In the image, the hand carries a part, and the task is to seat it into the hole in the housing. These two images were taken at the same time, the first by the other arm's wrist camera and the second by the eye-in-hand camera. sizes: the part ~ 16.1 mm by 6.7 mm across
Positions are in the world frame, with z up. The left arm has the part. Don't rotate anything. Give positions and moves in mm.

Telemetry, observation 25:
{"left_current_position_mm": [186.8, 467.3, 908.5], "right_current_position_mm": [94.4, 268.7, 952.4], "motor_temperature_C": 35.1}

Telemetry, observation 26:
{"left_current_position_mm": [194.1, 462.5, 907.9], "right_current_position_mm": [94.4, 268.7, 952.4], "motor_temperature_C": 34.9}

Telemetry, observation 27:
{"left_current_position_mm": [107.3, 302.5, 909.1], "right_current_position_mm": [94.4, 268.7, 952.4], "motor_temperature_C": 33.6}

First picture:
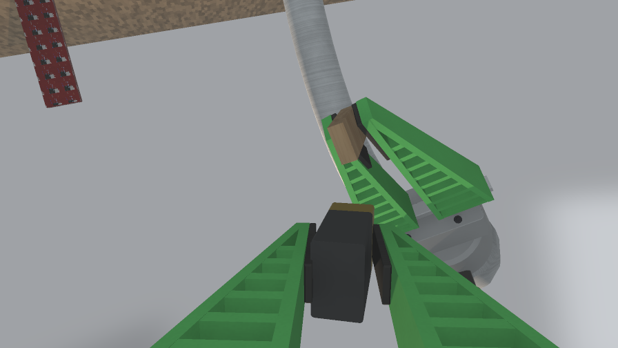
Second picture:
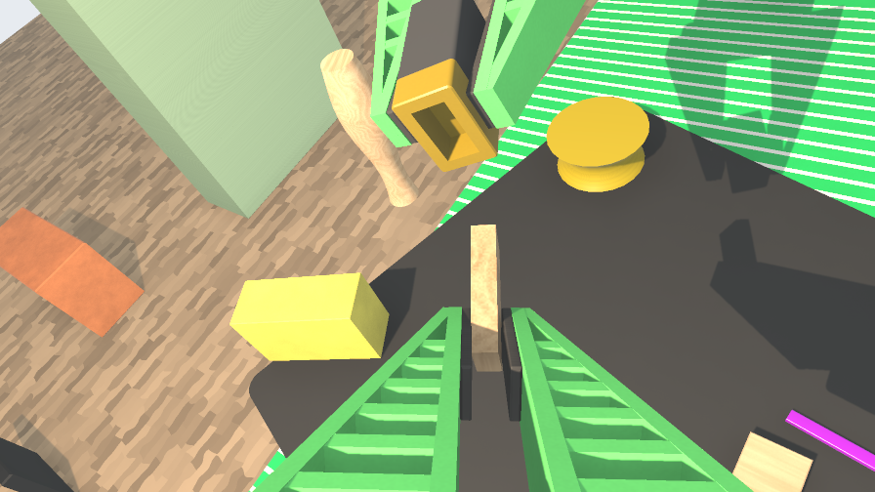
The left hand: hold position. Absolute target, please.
[107.3, 302.5, 909.1]
